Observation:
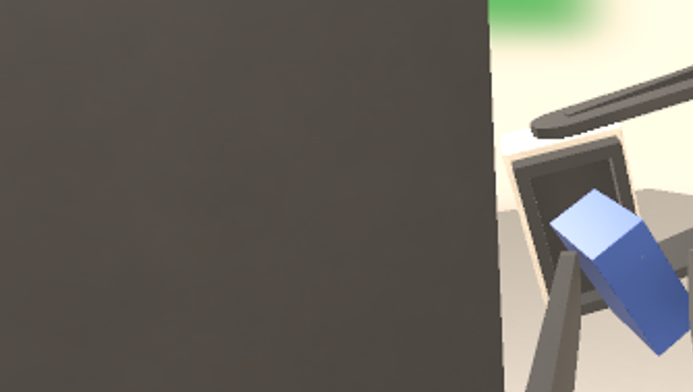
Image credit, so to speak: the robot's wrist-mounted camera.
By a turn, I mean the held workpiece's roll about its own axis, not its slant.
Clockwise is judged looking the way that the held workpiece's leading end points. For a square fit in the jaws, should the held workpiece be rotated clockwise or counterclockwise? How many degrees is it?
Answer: 30 degrees clockwise
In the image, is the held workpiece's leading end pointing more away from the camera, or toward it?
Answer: Away
